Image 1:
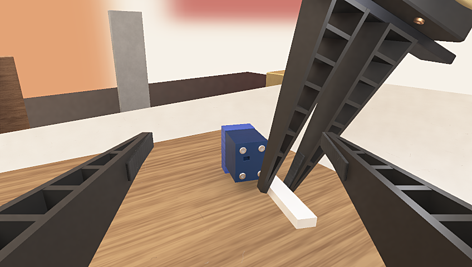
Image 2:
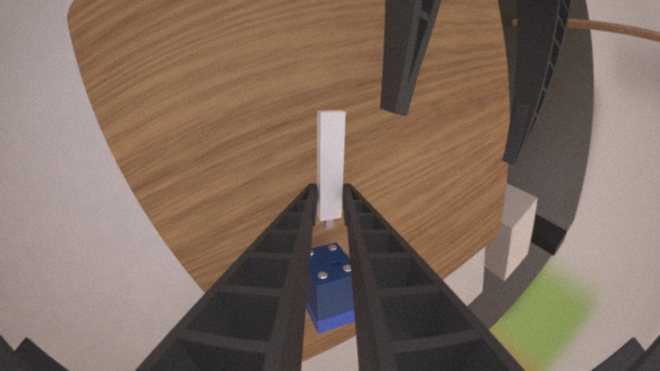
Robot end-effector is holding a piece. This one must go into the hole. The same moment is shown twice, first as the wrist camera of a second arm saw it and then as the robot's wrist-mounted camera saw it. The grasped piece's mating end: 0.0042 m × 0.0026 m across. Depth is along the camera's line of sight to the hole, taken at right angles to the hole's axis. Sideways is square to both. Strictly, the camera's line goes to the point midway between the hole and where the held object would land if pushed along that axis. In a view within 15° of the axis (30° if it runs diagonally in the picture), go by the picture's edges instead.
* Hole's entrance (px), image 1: (246, 158)
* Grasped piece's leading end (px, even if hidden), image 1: (263, 174)
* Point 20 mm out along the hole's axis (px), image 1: (255, 170)
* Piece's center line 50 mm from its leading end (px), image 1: (297, 212)
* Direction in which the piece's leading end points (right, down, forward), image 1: [-0.29, -0.29, 0.91]
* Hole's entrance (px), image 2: (336, 263)
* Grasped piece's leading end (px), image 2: (329, 227)
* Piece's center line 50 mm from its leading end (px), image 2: (330, 133)
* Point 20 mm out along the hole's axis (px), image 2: (337, 234)
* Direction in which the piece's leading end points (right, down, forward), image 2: [-0.02, 0.91, 0.42]
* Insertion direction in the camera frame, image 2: [-0.01, 0.92, 0.39]
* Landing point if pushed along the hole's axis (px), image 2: (328, 263)
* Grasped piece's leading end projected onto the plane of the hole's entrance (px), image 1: (251, 160)
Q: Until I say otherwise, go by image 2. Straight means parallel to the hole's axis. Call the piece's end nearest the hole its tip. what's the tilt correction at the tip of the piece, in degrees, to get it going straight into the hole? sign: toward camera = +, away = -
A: +2°
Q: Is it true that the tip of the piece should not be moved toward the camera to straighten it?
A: No
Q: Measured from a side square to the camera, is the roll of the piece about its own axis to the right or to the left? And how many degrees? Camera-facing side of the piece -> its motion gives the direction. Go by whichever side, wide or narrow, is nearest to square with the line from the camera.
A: Unclear from this view: probably between 21 deg left and 29 deg right. I'd look again from closer, or from another side.
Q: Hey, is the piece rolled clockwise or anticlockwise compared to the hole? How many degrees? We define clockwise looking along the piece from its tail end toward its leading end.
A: Can't tell exactly from this view: probably between 10 deg clockwise and 33 deg anticlockwise. I'd look again from closer, or from another side.
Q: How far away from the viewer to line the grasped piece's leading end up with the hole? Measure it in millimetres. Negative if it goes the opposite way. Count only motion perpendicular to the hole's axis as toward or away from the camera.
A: +0.3
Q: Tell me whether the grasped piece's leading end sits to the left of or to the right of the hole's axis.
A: Left
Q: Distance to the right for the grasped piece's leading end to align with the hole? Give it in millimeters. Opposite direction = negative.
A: +4.5
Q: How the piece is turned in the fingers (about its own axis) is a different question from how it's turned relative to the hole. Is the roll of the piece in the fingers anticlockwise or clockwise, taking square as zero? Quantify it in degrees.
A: Can't tell exactly from this view: probably between 2 deg clockwise and 42 deg anticlockwise. A closer look or another angle would help.
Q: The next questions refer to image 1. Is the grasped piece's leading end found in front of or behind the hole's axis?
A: Behind
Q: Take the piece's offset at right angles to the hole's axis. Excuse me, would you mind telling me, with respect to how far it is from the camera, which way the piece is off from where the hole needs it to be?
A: Too far from the camera
